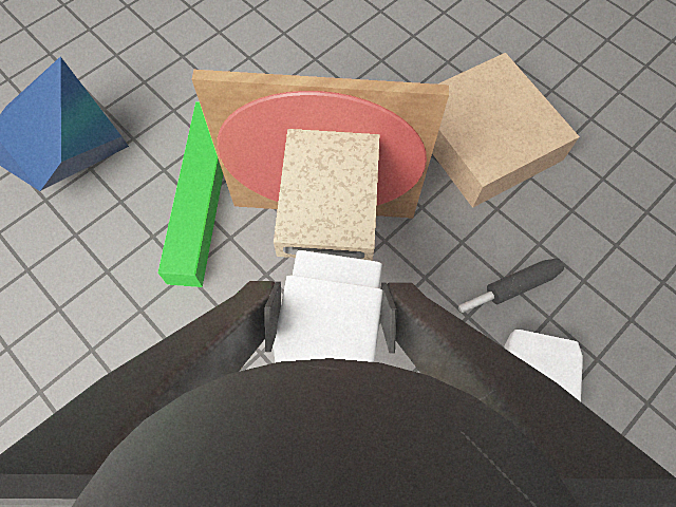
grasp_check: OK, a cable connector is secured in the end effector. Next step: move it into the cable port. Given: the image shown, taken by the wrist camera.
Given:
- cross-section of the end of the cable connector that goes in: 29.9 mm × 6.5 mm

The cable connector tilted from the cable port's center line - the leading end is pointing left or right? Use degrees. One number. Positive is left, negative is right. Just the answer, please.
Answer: -5
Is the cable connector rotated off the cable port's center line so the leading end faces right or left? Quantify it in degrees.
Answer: 5 degrees right
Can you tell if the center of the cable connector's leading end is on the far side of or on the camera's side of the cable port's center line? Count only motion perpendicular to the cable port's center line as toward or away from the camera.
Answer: Camera's side
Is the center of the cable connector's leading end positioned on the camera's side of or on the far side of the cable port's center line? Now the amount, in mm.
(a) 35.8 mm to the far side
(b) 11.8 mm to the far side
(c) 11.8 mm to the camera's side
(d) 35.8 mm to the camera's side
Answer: c
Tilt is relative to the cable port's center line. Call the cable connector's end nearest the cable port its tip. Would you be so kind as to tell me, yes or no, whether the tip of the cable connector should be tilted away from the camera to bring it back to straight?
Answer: Yes
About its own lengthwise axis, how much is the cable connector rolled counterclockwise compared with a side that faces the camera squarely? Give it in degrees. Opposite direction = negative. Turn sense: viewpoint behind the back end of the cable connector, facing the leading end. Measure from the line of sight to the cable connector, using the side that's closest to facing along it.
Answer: 3
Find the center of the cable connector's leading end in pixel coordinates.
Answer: (339, 259)
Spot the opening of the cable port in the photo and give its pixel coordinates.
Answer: (323, 252)
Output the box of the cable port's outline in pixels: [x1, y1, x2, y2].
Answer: [282, 246, 364, 258]
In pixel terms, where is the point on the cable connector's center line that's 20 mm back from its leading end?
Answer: (330, 314)
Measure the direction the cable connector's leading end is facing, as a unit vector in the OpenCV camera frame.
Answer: [0.15, -0.92, 0.35]
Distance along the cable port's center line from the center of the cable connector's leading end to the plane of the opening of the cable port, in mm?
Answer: 7.0 mm
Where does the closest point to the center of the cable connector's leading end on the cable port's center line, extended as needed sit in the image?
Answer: (322, 270)
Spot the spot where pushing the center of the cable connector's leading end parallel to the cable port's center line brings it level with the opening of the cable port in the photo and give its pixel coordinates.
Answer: (340, 240)
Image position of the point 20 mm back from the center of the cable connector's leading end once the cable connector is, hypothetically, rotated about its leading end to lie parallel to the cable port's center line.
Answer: (335, 314)
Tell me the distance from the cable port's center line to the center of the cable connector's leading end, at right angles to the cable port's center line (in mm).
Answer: 13.1
